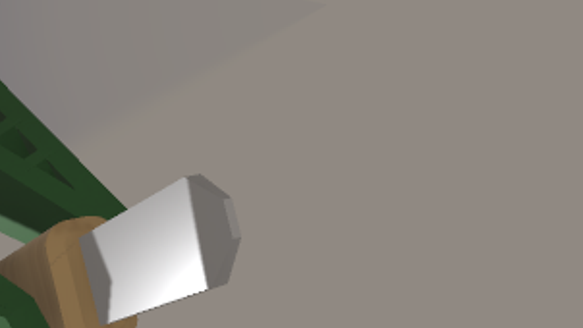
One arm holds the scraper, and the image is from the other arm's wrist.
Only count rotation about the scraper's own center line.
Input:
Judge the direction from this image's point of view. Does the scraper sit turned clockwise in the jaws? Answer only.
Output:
Yes
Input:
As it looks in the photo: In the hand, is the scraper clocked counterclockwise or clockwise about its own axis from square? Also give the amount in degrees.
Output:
Clockwise, 23°
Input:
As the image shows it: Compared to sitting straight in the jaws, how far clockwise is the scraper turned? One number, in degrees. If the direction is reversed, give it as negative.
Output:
23
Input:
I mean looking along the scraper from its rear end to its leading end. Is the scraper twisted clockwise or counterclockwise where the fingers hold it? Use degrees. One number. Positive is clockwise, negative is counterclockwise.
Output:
-23
